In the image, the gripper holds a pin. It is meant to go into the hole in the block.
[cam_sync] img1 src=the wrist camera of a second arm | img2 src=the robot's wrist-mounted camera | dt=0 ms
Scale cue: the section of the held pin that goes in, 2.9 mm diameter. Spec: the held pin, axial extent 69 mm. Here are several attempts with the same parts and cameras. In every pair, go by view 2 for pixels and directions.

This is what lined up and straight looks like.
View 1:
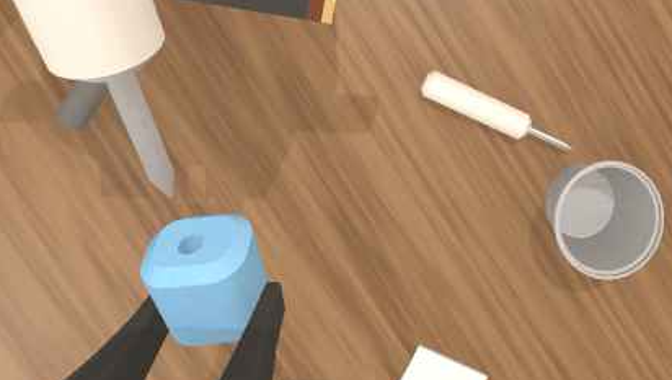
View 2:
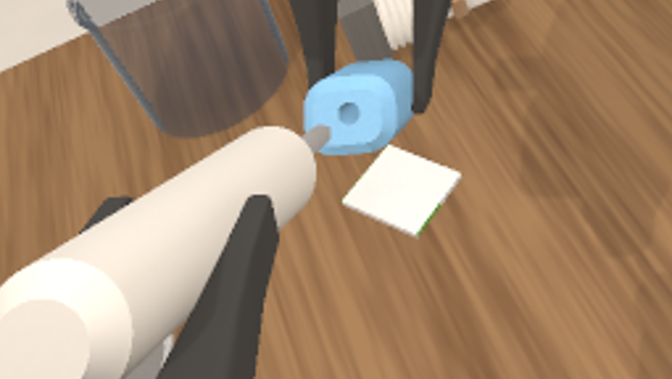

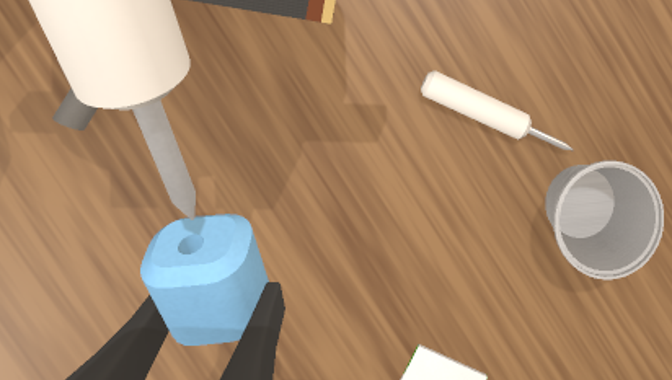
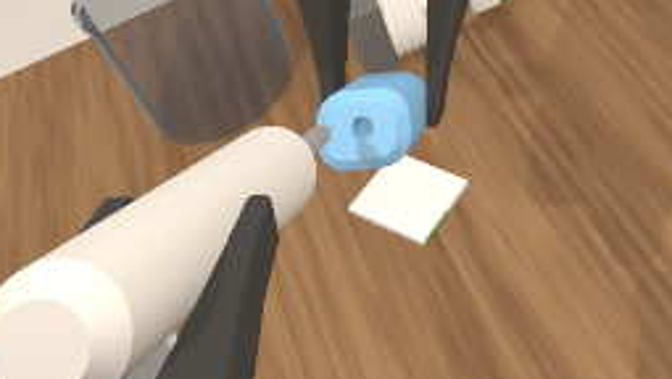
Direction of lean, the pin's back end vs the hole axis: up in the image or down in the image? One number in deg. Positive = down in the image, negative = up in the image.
0
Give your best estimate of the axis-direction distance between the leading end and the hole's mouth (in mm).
7.5 mm

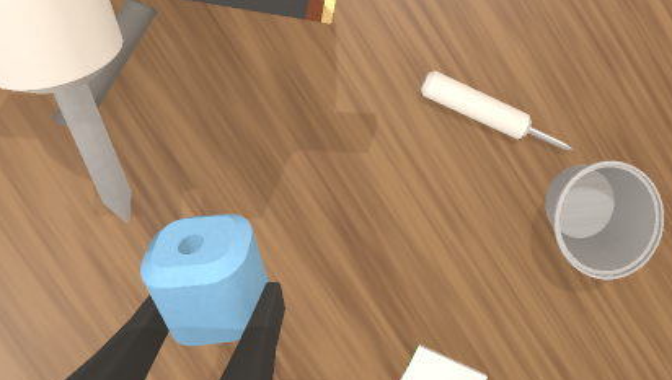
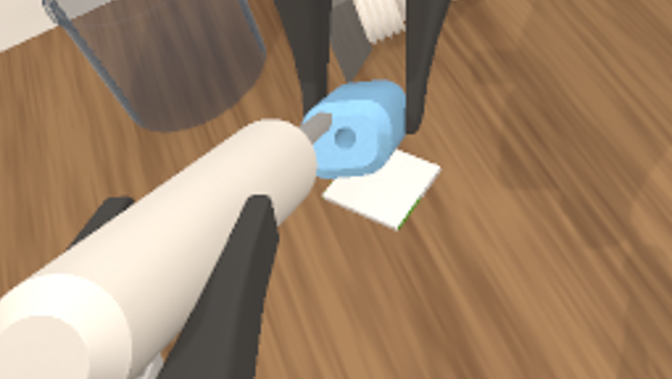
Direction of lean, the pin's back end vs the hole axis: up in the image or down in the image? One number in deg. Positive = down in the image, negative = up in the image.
1
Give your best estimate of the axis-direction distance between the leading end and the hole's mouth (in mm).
14.0 mm

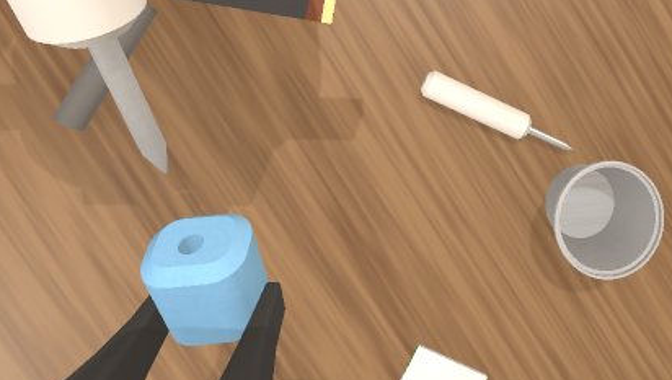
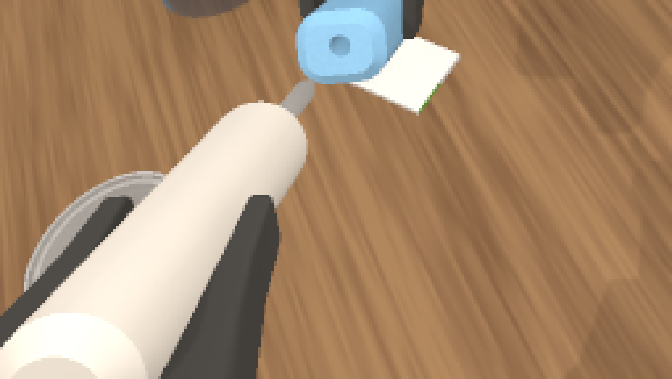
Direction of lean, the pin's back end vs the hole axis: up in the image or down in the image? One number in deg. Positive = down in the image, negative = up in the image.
0
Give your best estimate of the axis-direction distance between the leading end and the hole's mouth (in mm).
13.6 mm
